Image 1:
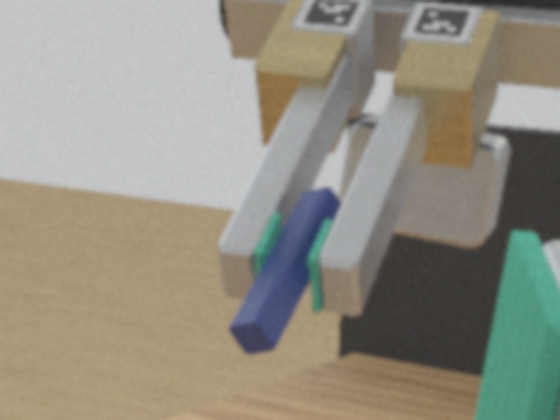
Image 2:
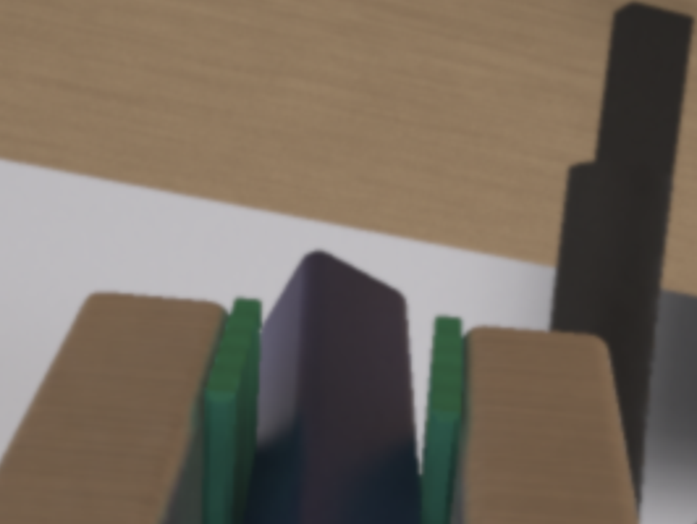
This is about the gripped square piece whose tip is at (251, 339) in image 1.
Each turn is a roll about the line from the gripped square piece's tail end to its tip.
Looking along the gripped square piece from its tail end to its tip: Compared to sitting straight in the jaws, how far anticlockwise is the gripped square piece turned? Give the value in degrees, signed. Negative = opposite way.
-26
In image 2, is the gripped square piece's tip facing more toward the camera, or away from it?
away
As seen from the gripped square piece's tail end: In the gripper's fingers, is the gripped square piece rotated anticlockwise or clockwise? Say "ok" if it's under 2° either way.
clockwise
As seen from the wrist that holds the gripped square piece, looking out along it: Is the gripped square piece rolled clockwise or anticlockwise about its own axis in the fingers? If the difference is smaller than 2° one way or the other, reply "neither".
clockwise
